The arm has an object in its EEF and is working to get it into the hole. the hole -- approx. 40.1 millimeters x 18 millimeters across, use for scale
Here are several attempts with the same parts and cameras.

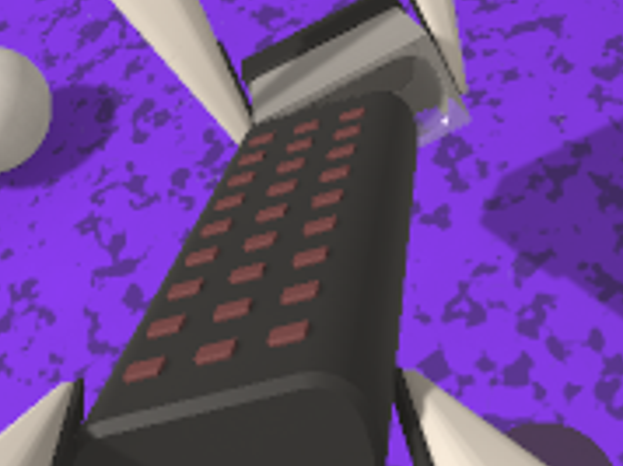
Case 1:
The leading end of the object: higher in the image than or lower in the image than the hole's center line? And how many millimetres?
Lower, 3 mm

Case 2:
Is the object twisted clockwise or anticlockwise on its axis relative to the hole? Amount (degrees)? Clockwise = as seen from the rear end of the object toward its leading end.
Clockwise, 9°

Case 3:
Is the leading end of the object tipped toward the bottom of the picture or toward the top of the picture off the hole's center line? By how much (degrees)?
Up, 5°

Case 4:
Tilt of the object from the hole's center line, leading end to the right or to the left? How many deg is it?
Right, 11°

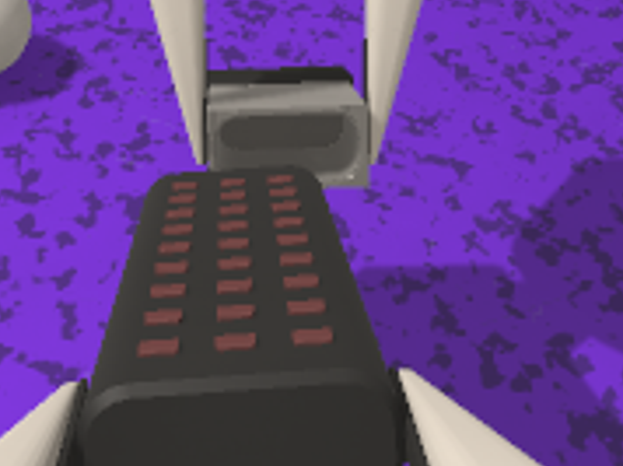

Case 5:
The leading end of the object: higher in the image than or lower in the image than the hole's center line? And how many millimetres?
0 mm

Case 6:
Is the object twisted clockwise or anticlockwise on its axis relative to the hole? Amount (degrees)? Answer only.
Anticlockwise, 2°

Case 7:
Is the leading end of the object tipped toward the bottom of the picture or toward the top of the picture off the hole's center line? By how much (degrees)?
0°

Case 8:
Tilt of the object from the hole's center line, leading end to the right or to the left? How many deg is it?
0°

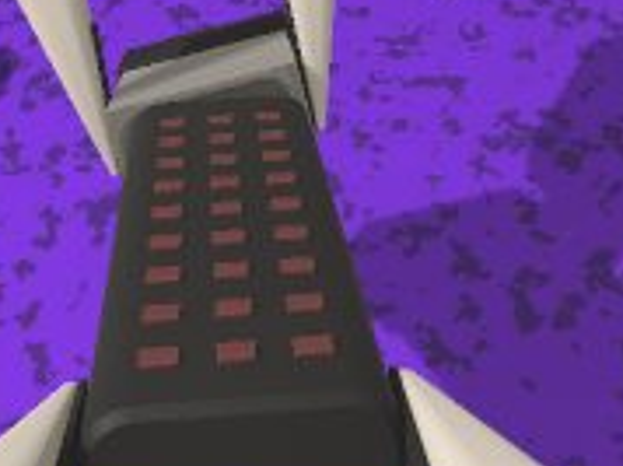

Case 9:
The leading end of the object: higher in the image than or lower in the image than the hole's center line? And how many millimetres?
Higher, 1 mm

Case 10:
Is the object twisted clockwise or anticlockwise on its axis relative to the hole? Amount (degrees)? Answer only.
Clockwise, 11°

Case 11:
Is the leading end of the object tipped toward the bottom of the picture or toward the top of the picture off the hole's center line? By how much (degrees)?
Up, 5°

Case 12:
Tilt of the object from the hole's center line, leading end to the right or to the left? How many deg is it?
Left, 1°

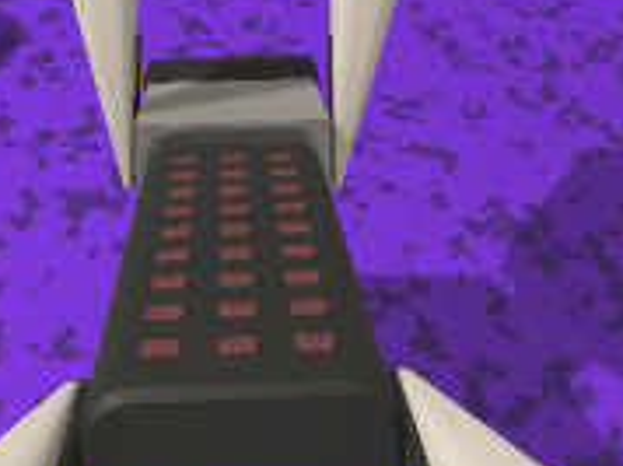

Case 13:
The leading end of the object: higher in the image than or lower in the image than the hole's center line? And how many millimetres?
0 mm

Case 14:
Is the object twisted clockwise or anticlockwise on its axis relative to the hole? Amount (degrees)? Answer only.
0°

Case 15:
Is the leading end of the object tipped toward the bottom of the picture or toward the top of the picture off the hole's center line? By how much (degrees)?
0°

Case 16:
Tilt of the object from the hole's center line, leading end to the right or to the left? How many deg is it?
0°
